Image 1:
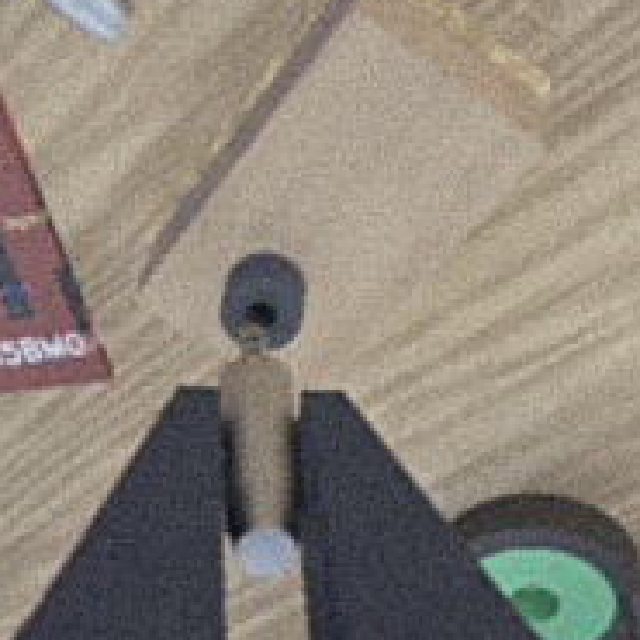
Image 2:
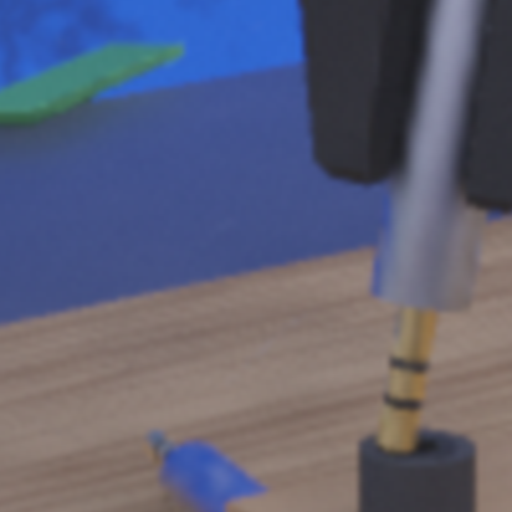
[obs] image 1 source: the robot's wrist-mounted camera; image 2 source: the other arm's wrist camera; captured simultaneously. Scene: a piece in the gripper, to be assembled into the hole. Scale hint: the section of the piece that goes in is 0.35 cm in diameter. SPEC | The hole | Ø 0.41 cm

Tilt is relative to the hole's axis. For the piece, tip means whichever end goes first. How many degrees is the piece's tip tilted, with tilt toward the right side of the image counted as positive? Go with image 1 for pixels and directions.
-7°
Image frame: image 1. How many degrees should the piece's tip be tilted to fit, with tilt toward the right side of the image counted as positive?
7°
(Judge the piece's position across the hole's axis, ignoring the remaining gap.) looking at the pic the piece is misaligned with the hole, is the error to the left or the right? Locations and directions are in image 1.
to the left
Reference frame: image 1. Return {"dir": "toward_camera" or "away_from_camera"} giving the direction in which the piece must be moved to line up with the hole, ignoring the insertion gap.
{"dir": "toward_camera"}
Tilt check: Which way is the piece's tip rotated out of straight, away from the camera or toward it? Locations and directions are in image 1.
The tip is rotated 7° away from the camera.
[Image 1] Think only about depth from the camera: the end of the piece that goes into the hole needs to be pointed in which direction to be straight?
Toward the camera
